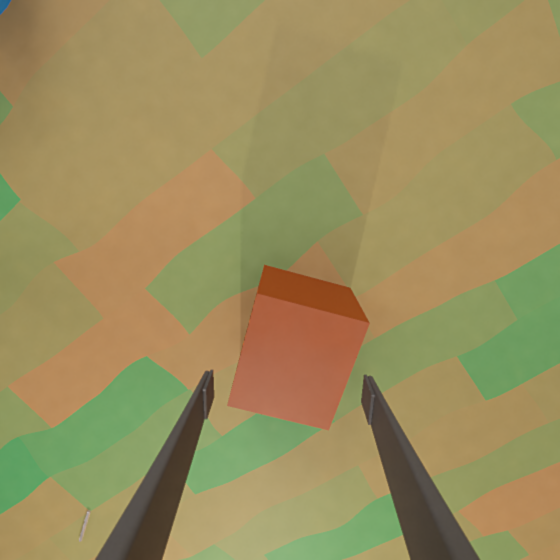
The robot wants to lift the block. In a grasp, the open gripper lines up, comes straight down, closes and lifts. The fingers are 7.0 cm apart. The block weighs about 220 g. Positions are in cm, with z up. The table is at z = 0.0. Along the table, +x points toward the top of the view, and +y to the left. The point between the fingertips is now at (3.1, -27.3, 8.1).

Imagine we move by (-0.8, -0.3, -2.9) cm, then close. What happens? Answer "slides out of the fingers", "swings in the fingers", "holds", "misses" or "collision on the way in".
holds
